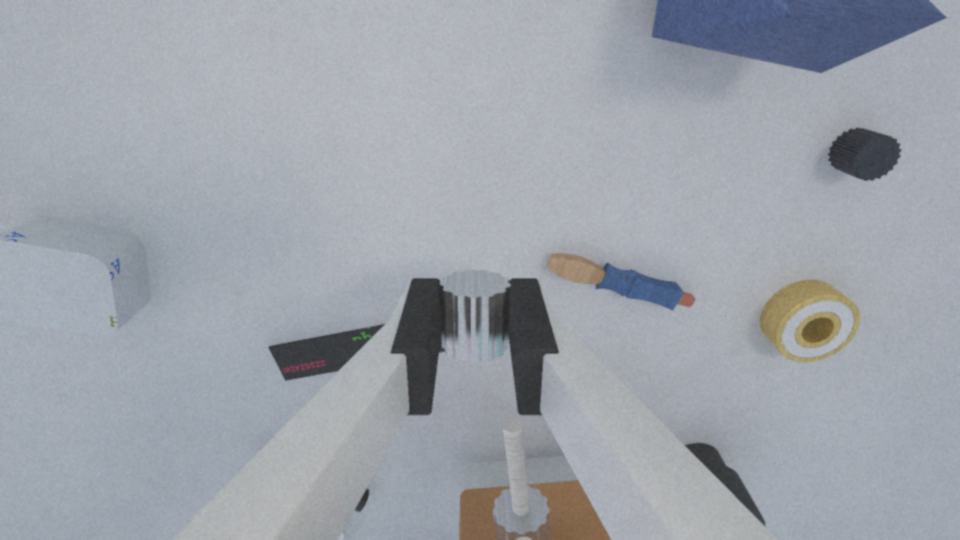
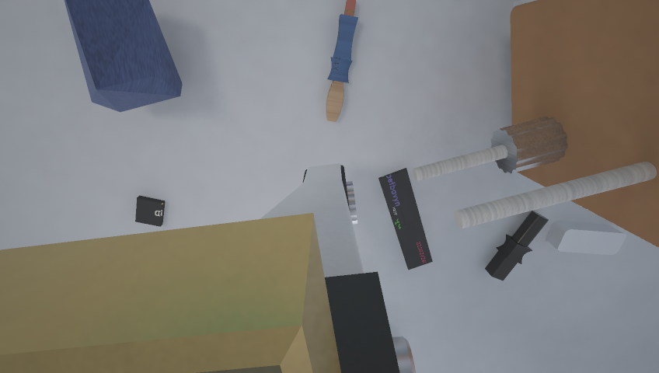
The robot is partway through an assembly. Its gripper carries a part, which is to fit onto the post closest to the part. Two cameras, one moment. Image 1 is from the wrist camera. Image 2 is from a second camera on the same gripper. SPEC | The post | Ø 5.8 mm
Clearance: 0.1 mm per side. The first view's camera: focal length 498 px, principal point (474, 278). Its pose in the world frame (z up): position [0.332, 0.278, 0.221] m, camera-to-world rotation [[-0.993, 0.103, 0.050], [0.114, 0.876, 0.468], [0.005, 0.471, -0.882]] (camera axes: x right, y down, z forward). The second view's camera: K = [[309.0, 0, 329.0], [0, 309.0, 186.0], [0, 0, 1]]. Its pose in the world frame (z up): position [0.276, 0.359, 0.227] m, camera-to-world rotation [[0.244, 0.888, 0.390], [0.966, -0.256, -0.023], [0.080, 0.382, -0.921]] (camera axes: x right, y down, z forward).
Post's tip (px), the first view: (512, 425)
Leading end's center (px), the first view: (475, 344)
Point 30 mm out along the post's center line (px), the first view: (503, 347)
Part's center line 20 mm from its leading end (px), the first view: (475, 283)
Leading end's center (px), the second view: (354, 202)
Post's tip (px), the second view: (415, 174)
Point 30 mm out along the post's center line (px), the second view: (347, 192)
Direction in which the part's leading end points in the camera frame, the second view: [0.99, -0.12, -0.05]
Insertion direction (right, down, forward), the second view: [0.97, -0.26, -0.02]
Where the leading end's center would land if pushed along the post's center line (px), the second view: (413, 186)
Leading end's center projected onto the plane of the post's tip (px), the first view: (485, 414)
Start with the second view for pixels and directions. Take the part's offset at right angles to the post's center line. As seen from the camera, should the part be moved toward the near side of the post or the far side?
near
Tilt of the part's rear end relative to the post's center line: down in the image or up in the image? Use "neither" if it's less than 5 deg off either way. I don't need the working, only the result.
Up
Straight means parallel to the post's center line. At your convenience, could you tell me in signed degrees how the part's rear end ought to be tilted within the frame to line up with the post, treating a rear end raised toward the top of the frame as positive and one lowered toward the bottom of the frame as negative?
-8°
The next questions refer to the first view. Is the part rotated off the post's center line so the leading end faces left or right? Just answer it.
Left
